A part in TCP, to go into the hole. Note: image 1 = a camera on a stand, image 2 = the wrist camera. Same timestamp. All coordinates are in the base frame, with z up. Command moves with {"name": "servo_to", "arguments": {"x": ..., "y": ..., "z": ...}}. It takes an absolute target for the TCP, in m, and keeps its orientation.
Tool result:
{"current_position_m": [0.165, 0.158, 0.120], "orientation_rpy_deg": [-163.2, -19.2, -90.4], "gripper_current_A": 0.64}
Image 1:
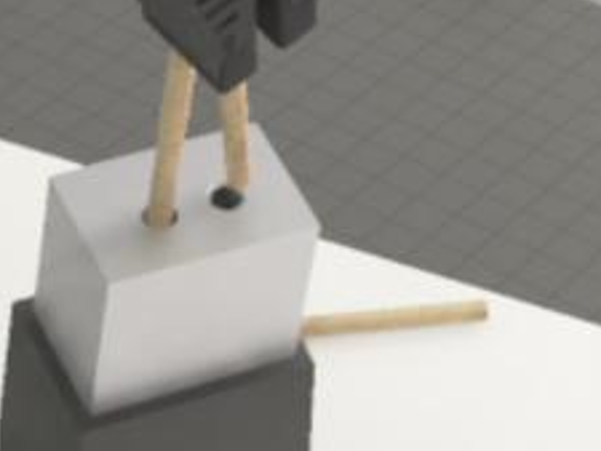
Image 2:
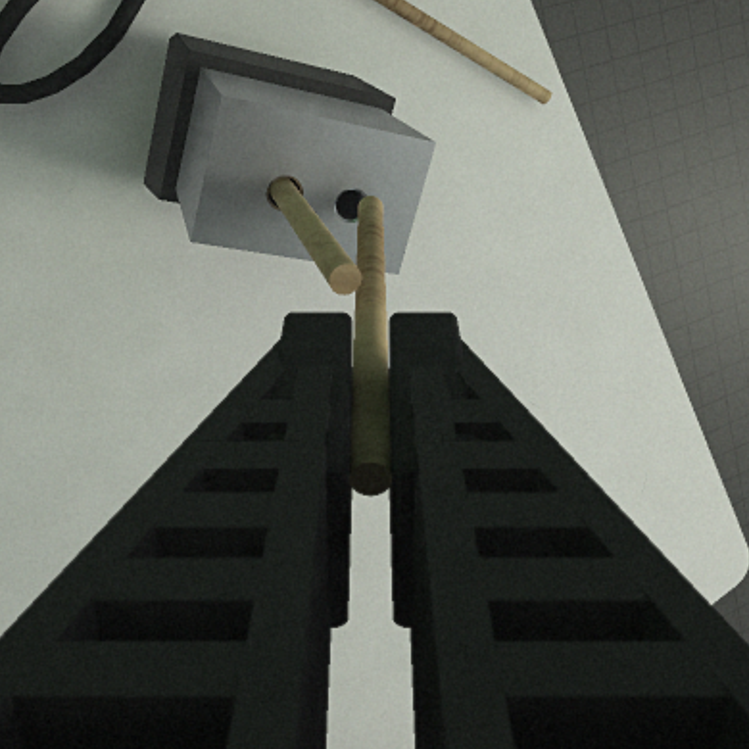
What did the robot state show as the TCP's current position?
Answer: [0.165, 0.158, 0.120]

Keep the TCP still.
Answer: {"name": "servo_to", "arguments": {"x": 0.165, "y": 0.158, "z": 0.120}}

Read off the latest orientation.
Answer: [-163.2, -19.2, -90.4]
